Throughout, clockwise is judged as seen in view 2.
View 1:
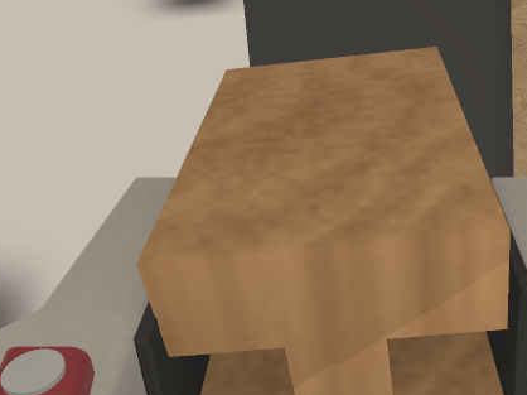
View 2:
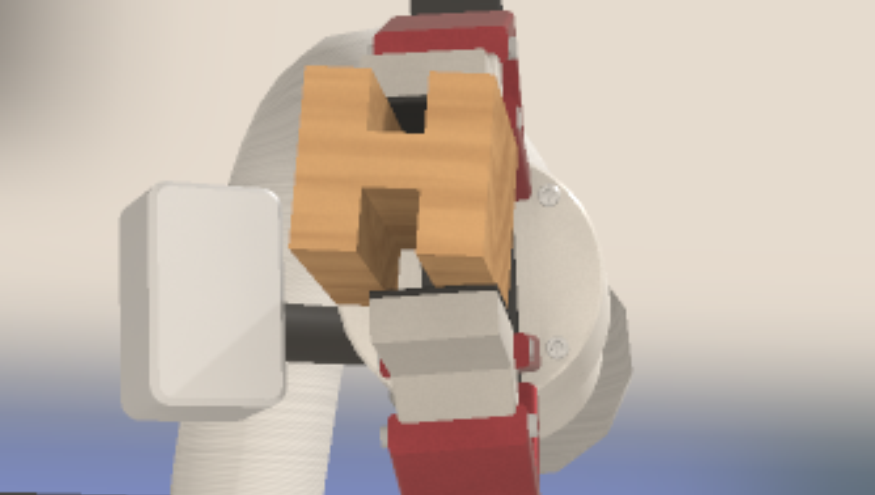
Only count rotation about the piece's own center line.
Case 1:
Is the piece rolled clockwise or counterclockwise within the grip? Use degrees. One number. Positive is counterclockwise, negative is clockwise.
-6
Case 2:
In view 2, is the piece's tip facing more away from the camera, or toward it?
toward
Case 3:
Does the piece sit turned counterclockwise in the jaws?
no
